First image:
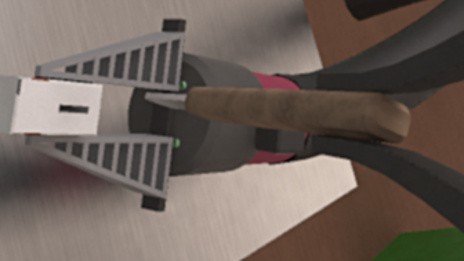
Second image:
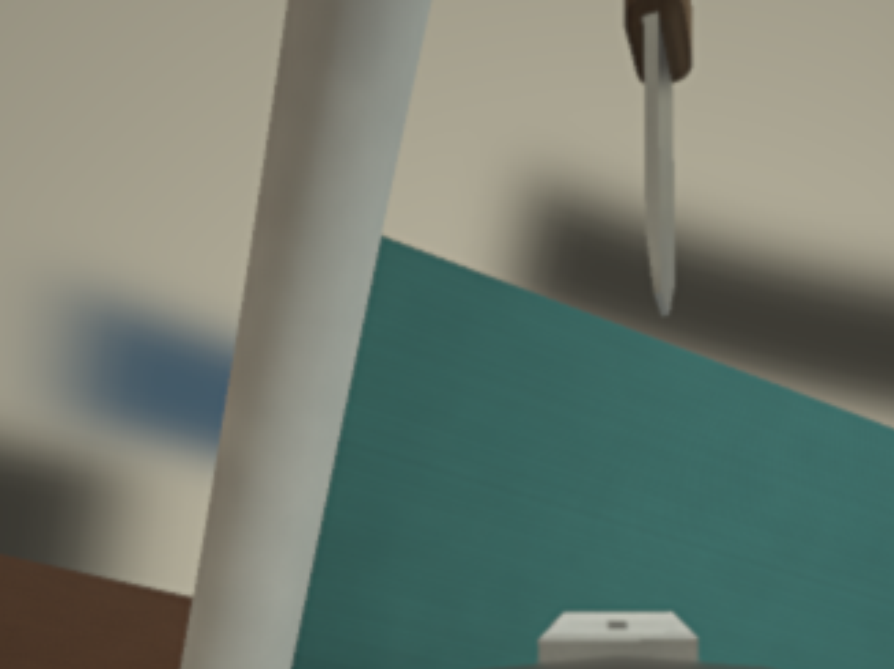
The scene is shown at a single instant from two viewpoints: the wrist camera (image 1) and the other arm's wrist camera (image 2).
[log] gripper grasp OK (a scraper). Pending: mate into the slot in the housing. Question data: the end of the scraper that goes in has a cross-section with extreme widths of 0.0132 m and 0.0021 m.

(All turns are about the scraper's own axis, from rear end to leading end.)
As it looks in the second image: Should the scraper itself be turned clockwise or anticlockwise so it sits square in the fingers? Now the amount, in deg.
Clockwise, 15°
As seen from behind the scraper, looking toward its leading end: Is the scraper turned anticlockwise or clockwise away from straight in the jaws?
Clockwise
